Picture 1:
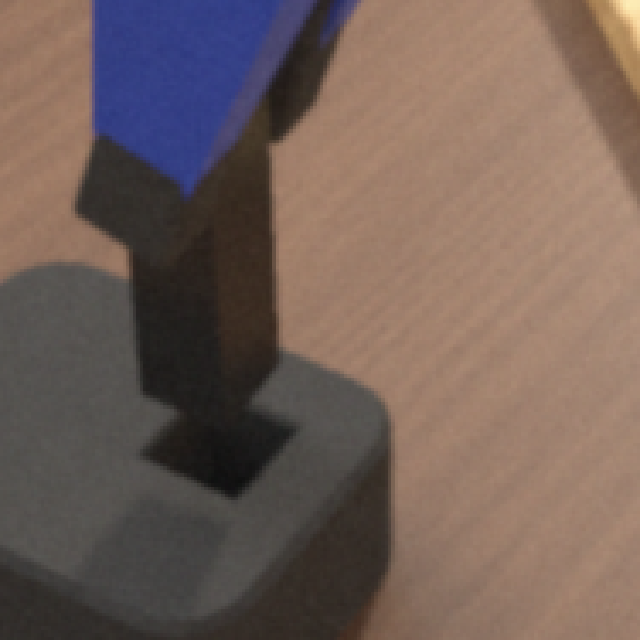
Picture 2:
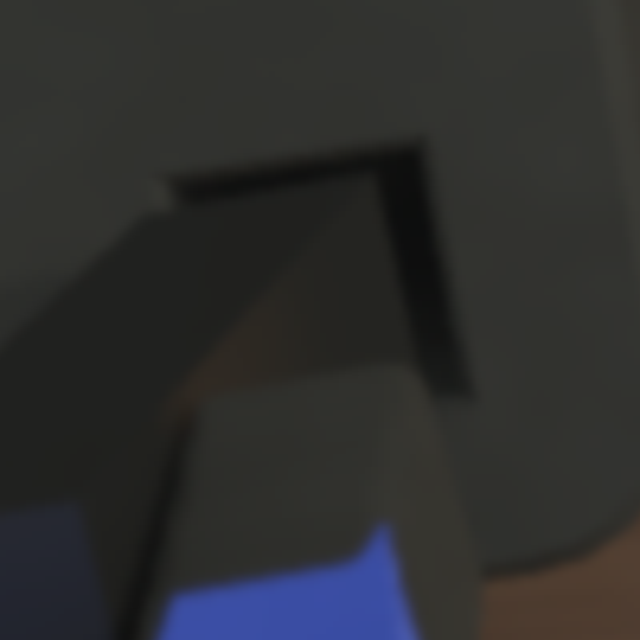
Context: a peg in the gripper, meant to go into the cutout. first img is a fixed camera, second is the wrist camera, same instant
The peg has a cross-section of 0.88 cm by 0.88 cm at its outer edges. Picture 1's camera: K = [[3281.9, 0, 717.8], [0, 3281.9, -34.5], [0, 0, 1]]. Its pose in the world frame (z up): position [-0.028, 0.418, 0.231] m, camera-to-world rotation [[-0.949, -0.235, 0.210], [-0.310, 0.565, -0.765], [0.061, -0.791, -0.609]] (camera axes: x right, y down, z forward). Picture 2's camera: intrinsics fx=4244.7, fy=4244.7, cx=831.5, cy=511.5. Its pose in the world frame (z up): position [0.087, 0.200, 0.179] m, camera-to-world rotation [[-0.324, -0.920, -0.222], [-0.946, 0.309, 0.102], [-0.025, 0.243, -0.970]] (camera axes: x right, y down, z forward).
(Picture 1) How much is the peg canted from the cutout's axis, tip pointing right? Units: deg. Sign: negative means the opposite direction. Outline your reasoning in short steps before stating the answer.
Tip at (210, 379)
10 mm back along its center line: (205, 303)
If it were straight, that would be at (206, 295)
The difference has a component of 1.4 px left
At about 11.87 px/mm, that's 1.4 / 11.87 = 0.1 mm
Its rear end leans asin(0.1 / 10) = 1° that way, so its tip points right
Answer: 1
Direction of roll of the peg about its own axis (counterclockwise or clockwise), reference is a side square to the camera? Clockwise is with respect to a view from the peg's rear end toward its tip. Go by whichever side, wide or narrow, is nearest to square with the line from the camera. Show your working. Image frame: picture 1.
Across its tip, its midline runs from (167, 360) to (253, 398)
Square to the camera, that would run from (159, 383) to (261, 375)
So it's rolled about 35° clockwise
Answer: clockwise
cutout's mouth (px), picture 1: (220, 441)
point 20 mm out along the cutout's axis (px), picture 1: (213, 275)
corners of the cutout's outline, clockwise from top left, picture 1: (206, 386), (299, 427), (235, 498), (141, 454)
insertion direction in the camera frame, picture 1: [-0.06, 0.79, 0.61]
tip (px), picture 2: (285, 307)
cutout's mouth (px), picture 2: (315, 292)
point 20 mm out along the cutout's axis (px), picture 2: (231, 405)
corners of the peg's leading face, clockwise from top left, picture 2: (144, 213), (373, 172), (426, 400), (200, 439)
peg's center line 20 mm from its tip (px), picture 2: (153, 459)
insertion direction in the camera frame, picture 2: [0.02, -0.24, 0.97]
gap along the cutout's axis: 7.2 mm
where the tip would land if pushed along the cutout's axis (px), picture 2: (313, 271)
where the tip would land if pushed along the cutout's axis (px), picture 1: (213, 436)
